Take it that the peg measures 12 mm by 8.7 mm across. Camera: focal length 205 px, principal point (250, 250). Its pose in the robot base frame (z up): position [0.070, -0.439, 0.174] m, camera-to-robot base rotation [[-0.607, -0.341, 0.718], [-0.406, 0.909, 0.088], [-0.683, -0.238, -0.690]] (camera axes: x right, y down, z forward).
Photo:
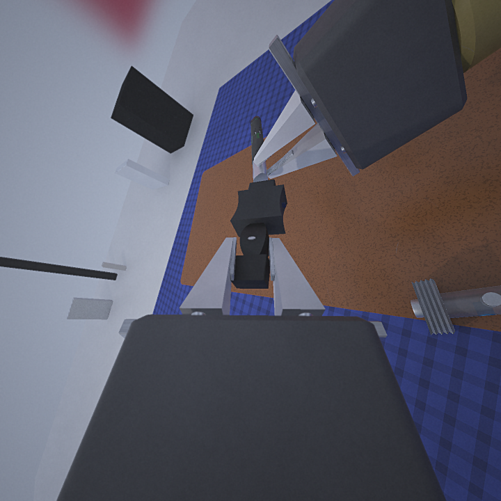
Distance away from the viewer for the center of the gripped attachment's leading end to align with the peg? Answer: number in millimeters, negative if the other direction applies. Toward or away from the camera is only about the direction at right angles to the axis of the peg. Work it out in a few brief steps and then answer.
Leading end at (264, 189), peg at (260, 180)
Gap along the axis ≈ 15.8 mm
Pushed straight on, it lands at (262, 177)
Its miss has a component of 2.0 px toward the viewer
Scale that way ≈ 1.24 px/mm
Offset = 2.0 / 1.24 = 1.6 mm
So: 1.6

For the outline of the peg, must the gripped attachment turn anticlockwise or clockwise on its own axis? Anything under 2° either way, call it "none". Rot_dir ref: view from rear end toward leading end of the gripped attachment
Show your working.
Across its leading end, its midline runs from (251, 191) to (276, 187)
Matched to the peg, that would run from (255, 195) to (273, 182)
So it's rolled about 29° clockwise
So: Anticlockwise

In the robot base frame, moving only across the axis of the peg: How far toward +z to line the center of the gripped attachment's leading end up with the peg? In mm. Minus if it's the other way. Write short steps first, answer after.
Move to the right ≈ -1.8 mm, along [-0.63, -0.49, -0.60]
Move away from the viewer ≈ 1.6 mm, along [0.23, 0.62, -0.75]
z: -1.8 × -0.6 + 1.6 × -0.75 = -0.1 mm
So: -0.1

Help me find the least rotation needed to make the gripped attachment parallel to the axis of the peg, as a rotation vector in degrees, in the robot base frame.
[2, -2, 11]

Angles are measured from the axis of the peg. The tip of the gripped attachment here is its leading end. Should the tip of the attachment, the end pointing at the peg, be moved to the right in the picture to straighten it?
No

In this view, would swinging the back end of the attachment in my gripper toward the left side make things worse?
Yes

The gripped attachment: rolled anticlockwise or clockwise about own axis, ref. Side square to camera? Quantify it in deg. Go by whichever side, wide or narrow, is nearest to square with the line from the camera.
20° anticlockwise

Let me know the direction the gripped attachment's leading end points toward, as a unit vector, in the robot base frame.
[0.59, -0.76, -0.27]

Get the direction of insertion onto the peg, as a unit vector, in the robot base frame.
[0.74, -0.61, -0.28]

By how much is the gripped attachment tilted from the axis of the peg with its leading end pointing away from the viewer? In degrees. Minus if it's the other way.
-7

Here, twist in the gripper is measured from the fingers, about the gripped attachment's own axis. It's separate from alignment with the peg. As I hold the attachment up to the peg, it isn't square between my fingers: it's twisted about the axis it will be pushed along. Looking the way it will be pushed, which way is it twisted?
Counterclockwise

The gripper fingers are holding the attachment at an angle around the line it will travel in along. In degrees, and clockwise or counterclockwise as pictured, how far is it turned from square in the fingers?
16 degrees, counterclockwise
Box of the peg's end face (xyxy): [253, 173, 268, 186]
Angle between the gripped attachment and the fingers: 12°
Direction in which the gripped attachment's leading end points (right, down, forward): [0.14, -0.83, 0.55]
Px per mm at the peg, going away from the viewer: 1.2
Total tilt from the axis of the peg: 12°
